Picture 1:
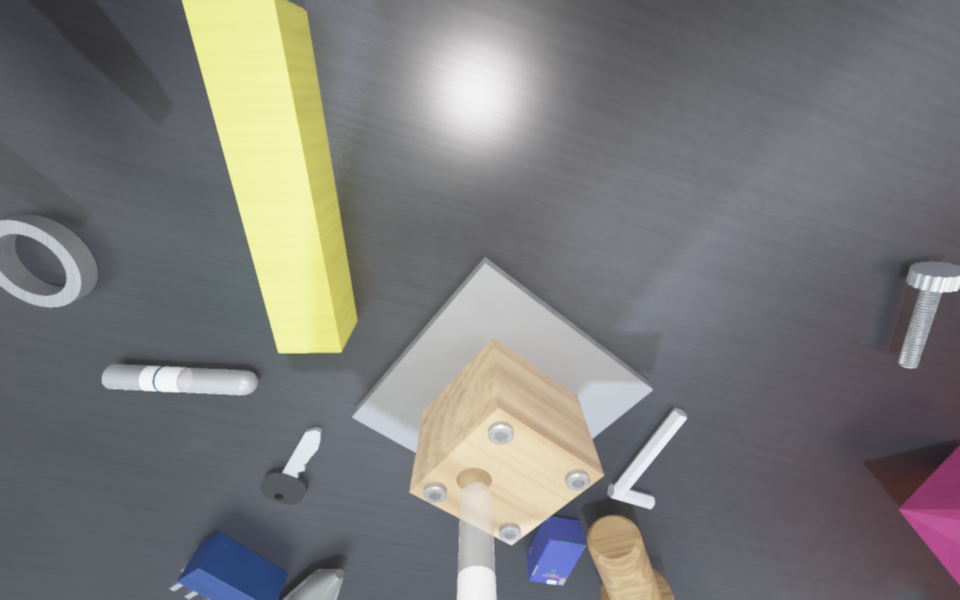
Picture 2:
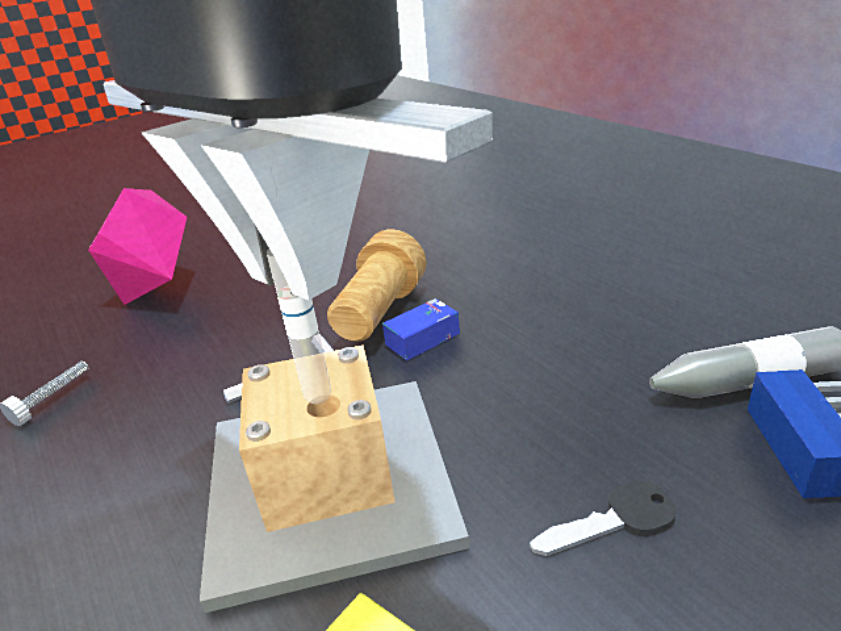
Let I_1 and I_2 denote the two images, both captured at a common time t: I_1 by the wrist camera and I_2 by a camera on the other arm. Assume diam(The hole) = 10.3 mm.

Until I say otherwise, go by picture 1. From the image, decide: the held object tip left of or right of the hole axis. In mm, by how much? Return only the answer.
Right, 1 mm

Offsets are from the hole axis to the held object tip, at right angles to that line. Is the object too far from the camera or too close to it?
Too close to the camera, by 1 mm.

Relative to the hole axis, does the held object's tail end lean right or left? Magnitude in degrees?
Right, 0.5°
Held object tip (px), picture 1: (475,485)
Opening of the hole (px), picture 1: (474,480)
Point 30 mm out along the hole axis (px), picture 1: (473,591)
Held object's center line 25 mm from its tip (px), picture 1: (476,577)
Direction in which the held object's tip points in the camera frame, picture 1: [-0.01, -0.45, 0.89]
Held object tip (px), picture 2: (319,400)
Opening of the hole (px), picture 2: (323,405)
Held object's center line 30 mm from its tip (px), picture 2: (299,315)
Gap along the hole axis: 2 mm
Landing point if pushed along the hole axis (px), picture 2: (320,406)
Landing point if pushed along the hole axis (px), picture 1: (475,478)

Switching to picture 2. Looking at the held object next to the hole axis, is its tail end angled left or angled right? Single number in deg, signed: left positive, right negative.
0.3
